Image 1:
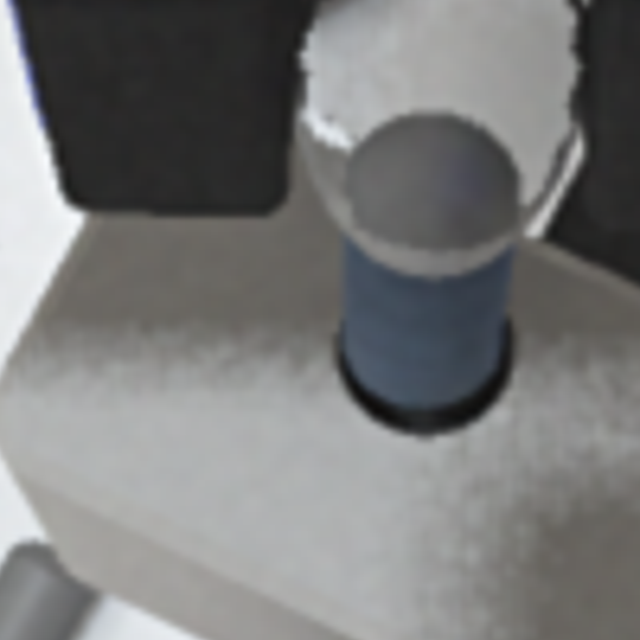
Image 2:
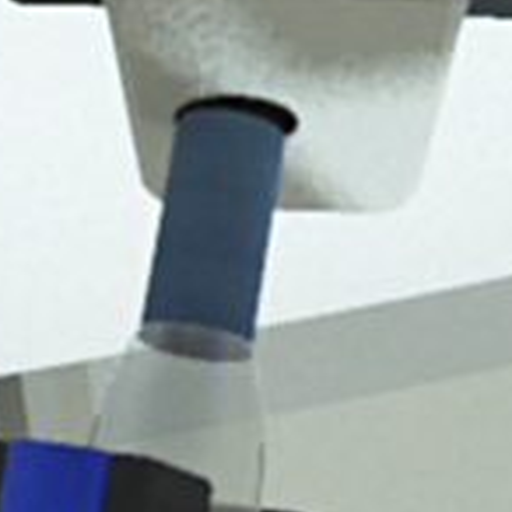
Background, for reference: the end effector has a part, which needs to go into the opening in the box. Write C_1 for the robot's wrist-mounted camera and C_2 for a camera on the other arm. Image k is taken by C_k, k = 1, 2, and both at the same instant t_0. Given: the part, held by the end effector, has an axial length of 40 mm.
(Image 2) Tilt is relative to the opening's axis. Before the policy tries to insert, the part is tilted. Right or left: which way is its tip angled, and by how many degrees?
Right, 7 degrees

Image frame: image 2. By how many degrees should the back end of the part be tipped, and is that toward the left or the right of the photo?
7°, toward the right.

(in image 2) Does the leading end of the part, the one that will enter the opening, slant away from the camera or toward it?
toward
